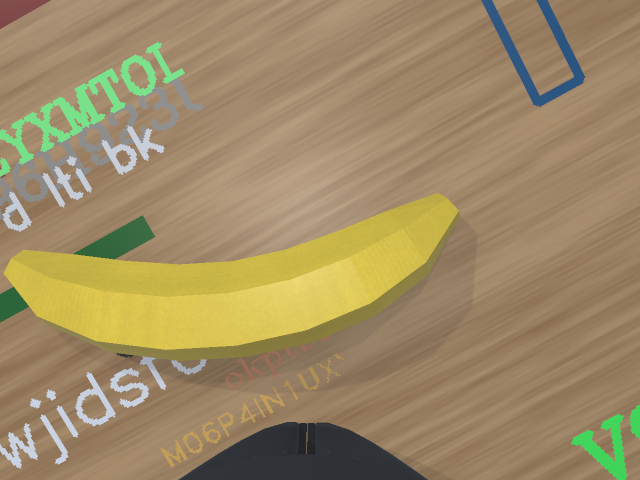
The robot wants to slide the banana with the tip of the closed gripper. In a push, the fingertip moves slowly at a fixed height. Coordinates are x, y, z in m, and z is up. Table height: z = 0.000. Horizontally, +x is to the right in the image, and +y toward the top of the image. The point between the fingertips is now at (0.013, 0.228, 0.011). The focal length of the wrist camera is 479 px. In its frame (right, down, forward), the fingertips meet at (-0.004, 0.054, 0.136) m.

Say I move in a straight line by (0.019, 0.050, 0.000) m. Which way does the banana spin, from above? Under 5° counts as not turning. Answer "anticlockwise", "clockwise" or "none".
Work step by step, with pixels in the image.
The push goes from (307, 431) to (377, 256).
In the image, it goes mostly up.
The center of mass is at (237, 292).
The push's line passes right of the center of mass.
Pushing up, right of the center of mass, turns it counterclockwise.
Answer: anticlockwise
